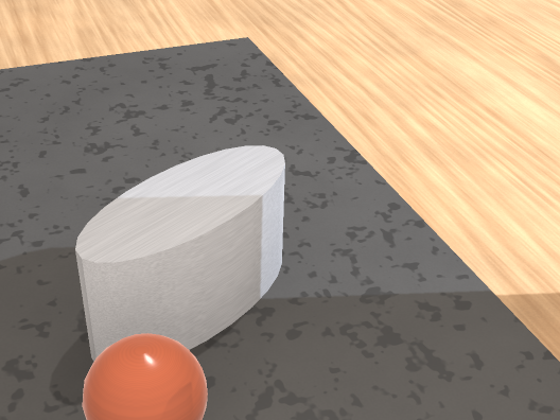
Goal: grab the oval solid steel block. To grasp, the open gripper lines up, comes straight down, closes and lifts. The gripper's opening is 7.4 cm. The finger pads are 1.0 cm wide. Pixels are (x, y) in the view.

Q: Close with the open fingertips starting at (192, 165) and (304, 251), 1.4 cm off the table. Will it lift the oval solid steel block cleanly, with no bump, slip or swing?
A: No
